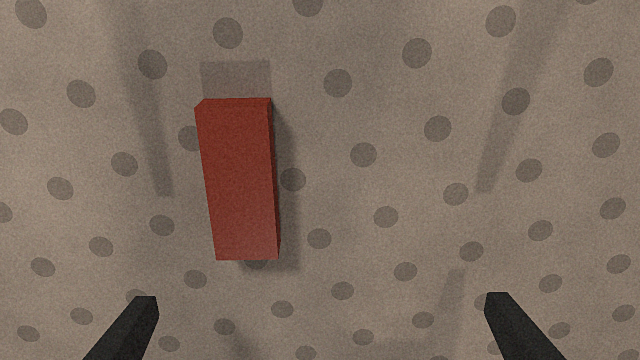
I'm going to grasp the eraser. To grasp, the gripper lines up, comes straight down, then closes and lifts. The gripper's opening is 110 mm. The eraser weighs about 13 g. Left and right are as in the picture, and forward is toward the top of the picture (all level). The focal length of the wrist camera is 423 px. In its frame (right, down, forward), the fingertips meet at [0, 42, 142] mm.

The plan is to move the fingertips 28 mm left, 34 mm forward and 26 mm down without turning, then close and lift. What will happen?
It's held firmly, and lifts cleanly.

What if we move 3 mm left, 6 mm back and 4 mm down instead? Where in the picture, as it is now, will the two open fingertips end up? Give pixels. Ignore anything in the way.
[154, 312] and [469, 309]

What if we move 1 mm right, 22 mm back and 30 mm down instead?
[192, 298] and [453, 295]

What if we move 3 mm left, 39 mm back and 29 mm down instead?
[187, 331] and [439, 328]
